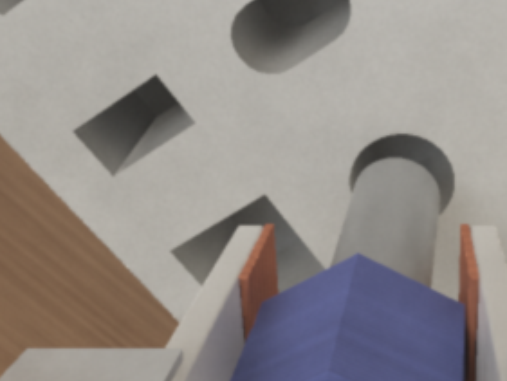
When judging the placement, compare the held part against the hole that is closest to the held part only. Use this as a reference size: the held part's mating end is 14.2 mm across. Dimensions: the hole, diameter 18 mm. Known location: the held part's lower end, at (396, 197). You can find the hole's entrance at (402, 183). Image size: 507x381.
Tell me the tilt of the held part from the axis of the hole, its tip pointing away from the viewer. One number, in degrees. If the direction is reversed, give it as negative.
-0.5
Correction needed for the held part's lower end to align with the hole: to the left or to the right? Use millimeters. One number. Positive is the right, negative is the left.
0.9
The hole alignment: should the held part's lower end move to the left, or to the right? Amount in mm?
Right, 0.9 mm
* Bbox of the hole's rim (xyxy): [349, 134, 454, 229]
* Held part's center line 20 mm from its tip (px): (383, 262)
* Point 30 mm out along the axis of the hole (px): (399, 278)
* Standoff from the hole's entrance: 6.7 mm
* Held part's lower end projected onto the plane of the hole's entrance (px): (397, 179)
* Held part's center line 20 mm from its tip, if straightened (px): (394, 262)
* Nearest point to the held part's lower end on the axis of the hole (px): (401, 201)
